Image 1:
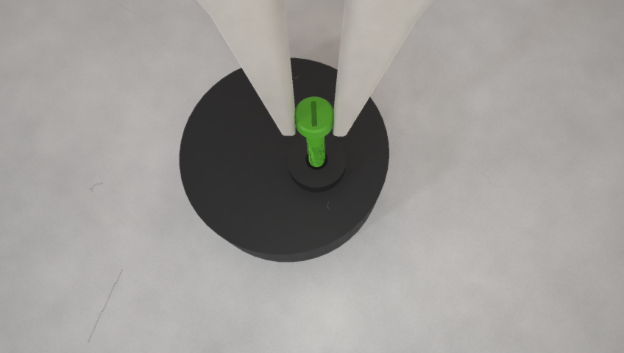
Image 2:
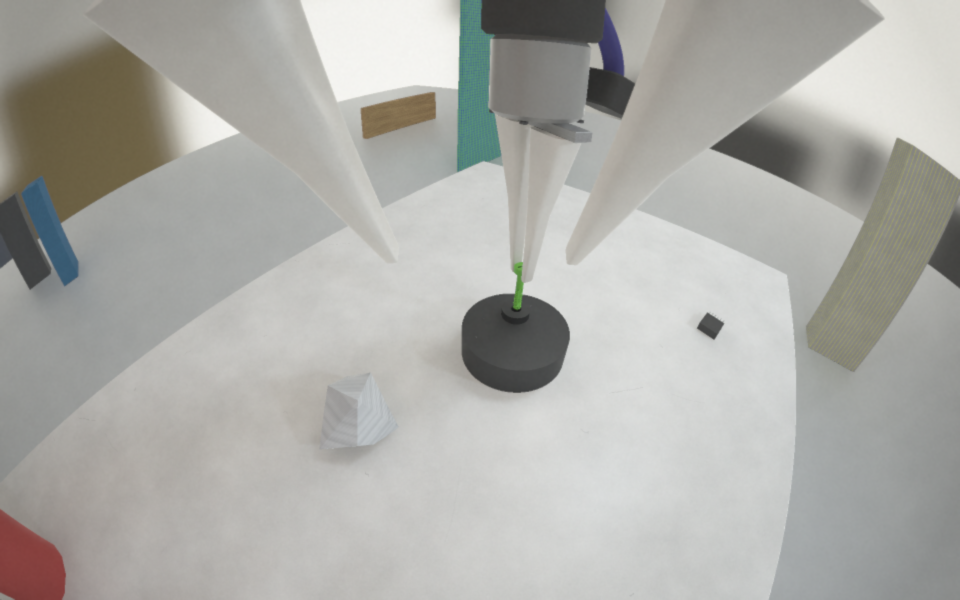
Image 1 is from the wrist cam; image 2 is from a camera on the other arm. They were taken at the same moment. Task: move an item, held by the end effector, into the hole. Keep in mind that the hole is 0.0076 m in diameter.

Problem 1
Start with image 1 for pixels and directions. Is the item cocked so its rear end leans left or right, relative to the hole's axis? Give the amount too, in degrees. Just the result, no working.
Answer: 0 deg
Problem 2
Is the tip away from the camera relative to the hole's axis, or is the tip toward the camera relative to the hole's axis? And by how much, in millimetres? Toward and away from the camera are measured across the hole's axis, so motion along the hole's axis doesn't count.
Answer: Toward, 0.7 mm
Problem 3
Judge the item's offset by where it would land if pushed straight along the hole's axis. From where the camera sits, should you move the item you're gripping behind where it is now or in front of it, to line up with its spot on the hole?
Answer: Behind
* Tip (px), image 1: (316, 159)
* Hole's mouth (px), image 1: (316, 159)
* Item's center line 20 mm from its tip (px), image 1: (315, 138)
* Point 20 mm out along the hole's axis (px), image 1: (315, 138)
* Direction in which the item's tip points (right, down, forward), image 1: [0.03, 0.30, 0.95]
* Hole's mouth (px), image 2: (516, 308)
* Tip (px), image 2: (516, 307)
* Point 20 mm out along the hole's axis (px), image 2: (518, 288)
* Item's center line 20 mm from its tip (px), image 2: (519, 286)
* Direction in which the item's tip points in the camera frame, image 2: [-0.04, 0.76, 0.65]
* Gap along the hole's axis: 1.2 mm
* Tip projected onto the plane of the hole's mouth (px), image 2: (516, 308)
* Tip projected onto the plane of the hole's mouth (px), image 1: (316, 160)
